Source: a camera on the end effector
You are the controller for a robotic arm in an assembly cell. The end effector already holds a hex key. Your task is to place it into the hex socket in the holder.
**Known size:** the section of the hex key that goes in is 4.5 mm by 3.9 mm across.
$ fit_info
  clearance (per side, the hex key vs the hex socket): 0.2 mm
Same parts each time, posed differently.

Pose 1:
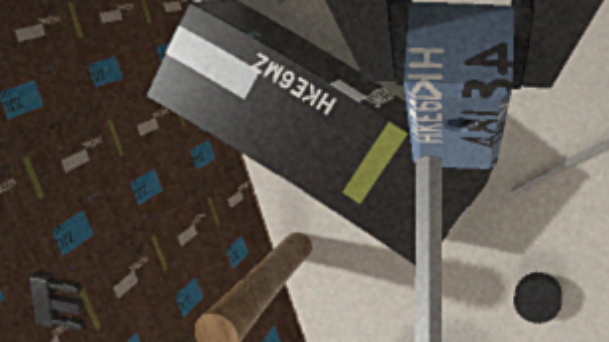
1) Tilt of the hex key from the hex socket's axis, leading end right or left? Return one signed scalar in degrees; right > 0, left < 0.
-2.1

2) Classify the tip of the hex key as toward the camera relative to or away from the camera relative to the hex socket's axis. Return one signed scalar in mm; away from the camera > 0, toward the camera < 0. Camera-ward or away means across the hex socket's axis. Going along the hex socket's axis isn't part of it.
0

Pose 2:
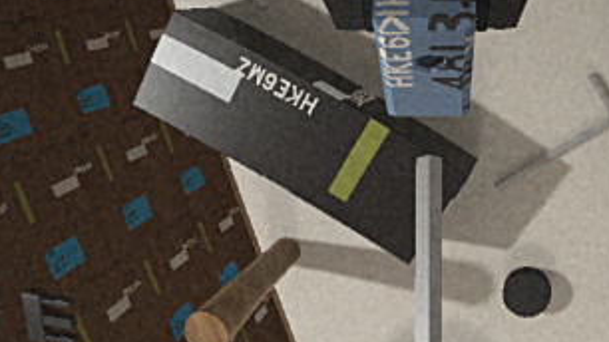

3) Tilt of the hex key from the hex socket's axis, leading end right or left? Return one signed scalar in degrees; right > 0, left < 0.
0.0

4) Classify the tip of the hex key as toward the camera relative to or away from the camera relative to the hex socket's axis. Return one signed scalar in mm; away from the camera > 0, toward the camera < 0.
0
